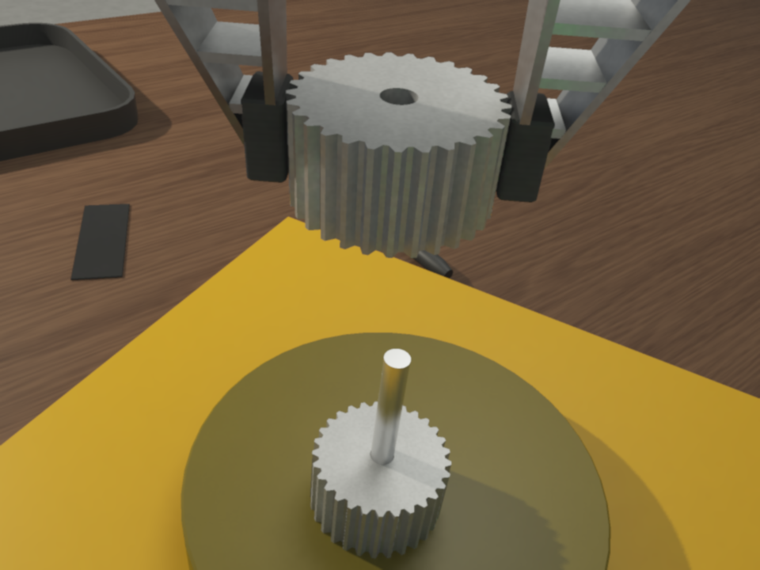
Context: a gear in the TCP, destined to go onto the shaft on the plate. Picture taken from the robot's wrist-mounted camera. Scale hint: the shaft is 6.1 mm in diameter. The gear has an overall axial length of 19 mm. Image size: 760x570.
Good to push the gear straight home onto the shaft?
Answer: No. Swing the gear's upper end 2 degrees right, pivoting on its bottom. Move the gear 5.8 mm right and 5.7 mm farther from the camera. Then guide it straight on.

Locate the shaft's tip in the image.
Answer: (397, 358)

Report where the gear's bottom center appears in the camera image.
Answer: (391, 195)

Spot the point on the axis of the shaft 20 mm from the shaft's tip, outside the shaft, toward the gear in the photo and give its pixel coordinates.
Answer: (408, 290)

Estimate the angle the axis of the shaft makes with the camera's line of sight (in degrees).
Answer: 46 degrees

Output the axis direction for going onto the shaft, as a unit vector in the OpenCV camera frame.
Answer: [-0.09, 0.78, 0.62]

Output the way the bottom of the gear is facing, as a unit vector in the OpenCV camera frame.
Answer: [-0.06, 0.76, 0.65]

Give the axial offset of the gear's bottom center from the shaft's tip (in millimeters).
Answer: 45.6 mm

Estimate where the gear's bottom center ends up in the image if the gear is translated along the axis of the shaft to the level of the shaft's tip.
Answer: (369, 372)

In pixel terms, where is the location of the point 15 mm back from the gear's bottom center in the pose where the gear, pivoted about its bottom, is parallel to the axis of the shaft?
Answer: (400, 117)
